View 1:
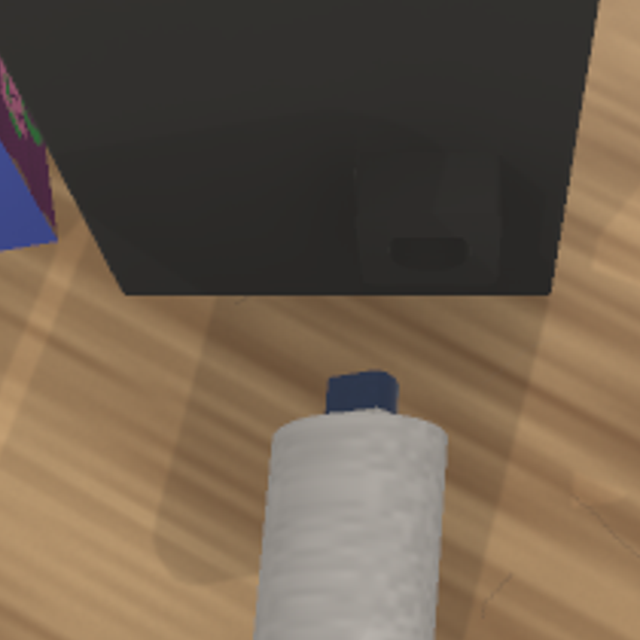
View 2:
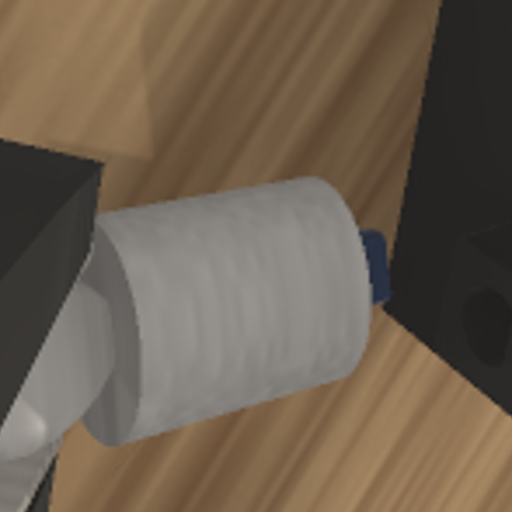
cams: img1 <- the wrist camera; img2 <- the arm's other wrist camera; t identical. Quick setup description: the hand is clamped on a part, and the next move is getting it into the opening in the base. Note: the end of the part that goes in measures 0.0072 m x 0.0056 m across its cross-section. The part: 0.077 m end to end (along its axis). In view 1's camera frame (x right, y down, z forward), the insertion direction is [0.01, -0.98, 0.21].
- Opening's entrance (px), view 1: [429, 251]
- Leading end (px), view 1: [363, 380]
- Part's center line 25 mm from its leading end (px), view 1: [344, 623]
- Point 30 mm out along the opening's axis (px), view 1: [426, 547]
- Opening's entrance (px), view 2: [490, 327]
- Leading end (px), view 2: [374, 265]
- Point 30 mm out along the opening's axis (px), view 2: [229, 421]
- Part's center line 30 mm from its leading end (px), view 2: [82, 334]
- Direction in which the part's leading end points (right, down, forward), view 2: [0.71, -0.09, 0.70]
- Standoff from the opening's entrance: 10.9 mm
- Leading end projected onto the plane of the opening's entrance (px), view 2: [461, 239]
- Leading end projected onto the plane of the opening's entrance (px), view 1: [365, 281]

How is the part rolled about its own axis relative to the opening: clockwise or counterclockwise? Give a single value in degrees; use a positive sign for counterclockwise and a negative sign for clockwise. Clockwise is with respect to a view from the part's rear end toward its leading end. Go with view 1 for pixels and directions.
+28

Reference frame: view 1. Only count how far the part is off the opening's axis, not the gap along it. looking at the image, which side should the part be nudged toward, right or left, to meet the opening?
right

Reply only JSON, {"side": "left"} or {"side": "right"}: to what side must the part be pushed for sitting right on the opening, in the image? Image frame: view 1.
{"side": "right"}

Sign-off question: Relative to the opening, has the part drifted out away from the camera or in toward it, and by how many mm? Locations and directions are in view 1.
Out away from the camera, 6.5 mm

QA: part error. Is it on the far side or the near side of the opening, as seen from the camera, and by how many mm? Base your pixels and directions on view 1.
Far side, 6.5 mm

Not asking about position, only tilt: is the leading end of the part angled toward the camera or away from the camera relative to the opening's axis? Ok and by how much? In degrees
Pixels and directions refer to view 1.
0 degrees

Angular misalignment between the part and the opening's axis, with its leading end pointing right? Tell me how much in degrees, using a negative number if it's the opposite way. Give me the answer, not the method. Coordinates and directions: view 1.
+3

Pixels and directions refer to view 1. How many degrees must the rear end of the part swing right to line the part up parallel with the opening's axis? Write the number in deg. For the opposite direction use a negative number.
+3

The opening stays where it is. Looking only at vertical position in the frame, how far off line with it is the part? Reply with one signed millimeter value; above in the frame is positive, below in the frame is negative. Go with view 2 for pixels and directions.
+9.0 mm

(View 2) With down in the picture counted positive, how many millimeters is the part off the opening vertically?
-9.0 mm
